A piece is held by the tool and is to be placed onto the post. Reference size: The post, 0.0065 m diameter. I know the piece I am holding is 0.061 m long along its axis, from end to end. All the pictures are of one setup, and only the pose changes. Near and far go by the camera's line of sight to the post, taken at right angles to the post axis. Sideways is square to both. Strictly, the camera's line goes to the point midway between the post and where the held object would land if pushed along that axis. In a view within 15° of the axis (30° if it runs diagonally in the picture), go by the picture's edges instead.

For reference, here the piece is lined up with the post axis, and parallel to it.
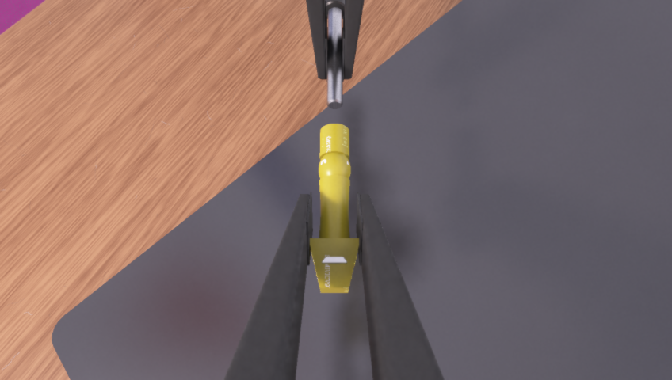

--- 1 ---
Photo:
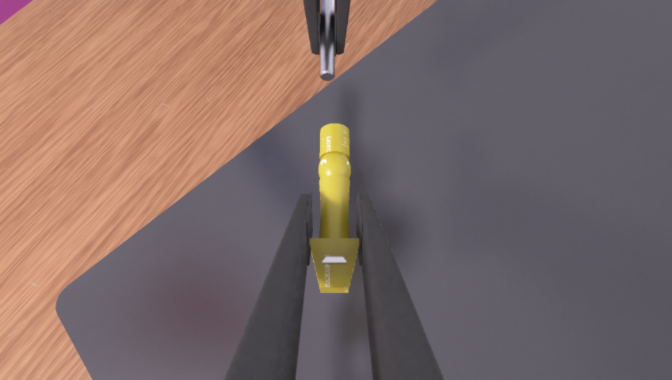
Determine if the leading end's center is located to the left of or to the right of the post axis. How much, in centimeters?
Right, 0.33 cm

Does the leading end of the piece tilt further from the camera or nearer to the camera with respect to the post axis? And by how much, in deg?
0°

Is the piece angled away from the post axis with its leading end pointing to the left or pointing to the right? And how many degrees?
0°

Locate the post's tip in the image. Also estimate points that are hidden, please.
x=327, y=77

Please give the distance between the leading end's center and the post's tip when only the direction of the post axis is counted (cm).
2.74 cm

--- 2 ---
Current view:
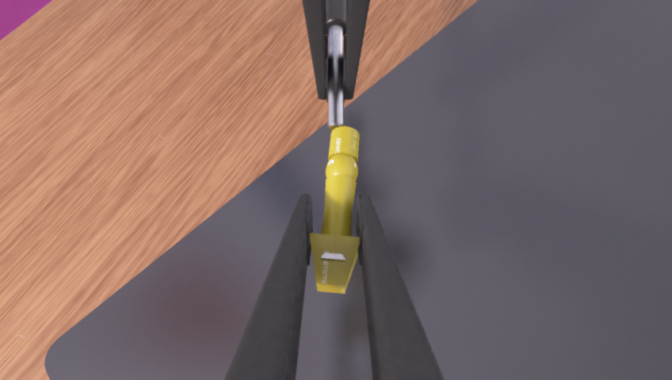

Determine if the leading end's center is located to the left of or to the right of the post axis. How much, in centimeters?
Right, 0.38 cm

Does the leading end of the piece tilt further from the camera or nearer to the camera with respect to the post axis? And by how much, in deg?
Further, 4°

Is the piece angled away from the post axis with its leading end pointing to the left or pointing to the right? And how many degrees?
Right, 5°

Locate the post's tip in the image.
x=335, y=128

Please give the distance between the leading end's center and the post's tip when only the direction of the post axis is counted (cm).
0.07 cm

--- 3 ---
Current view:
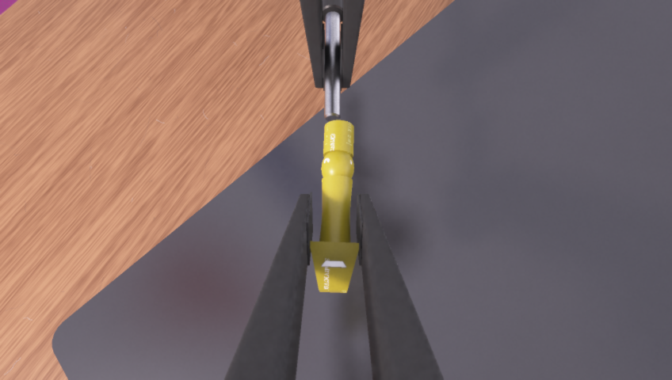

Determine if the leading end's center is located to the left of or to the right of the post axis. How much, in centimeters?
Right, 0.27 cm

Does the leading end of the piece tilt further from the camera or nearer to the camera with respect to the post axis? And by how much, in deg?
Nearer, 2°

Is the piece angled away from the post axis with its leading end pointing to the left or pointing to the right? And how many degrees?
Right, 2°

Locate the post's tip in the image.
x=332, y=118

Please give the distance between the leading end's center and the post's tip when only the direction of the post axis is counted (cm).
0.45 cm

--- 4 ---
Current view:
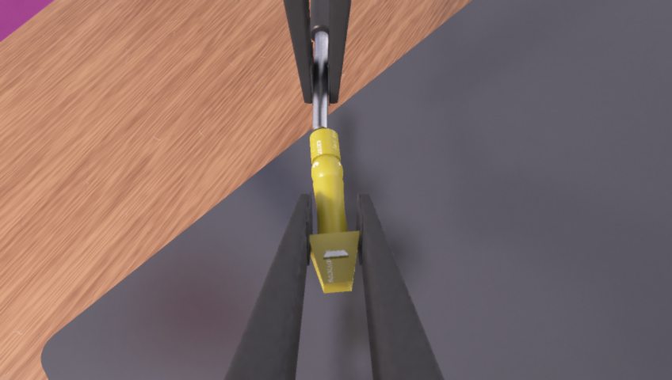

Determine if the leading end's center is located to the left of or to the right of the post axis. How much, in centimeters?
Right, 0.17 cm

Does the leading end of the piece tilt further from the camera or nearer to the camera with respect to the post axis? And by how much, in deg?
Further, 7°

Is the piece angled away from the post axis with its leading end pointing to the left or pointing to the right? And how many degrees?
Left, 5°

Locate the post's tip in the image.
x=319, y=131

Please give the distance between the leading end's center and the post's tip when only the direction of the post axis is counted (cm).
0.29 cm

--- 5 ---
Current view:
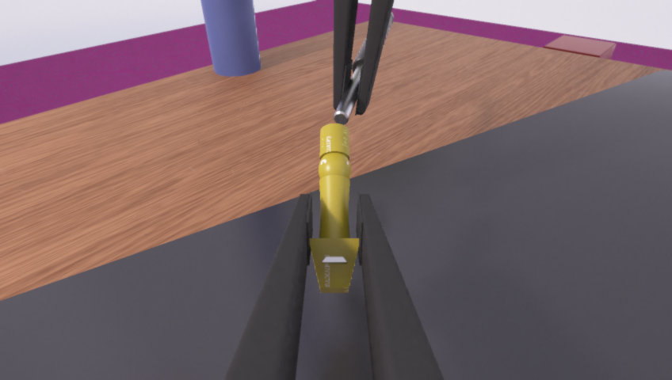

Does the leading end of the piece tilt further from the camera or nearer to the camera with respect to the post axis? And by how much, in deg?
Nearer, 21°

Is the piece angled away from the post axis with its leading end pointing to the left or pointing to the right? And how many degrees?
Left, 20°

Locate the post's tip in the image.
x=340, y=119

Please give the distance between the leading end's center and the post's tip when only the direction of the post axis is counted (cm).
1.12 cm

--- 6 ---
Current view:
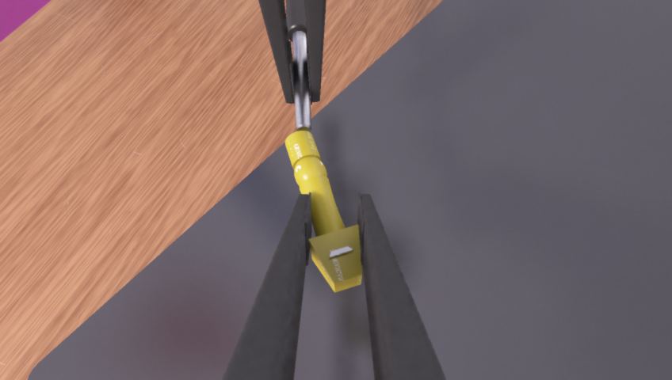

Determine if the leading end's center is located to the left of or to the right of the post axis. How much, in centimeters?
Left, 0.21 cm

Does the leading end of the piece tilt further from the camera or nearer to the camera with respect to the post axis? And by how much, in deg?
Further, 6°

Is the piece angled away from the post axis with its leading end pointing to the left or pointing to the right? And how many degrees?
Left, 13°

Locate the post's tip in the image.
x=303, y=130

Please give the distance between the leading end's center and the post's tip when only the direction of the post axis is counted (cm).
0.34 cm

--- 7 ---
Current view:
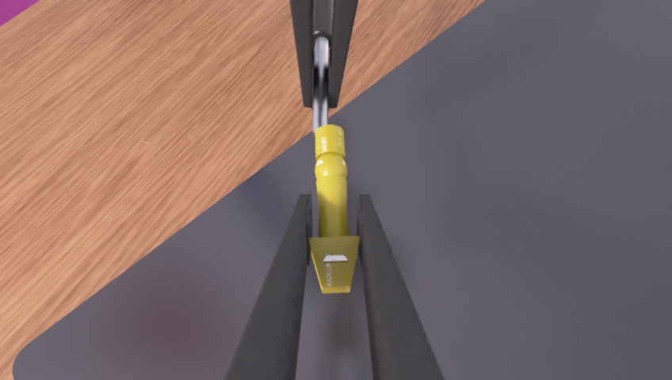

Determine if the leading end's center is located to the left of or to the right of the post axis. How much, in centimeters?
Right, 0.37 cm

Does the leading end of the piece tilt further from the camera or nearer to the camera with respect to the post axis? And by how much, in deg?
0°

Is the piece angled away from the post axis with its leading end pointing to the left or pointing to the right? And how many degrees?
Left, 2°

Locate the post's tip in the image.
x=319, y=135

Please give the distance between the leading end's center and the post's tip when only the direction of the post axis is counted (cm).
0.10 cm
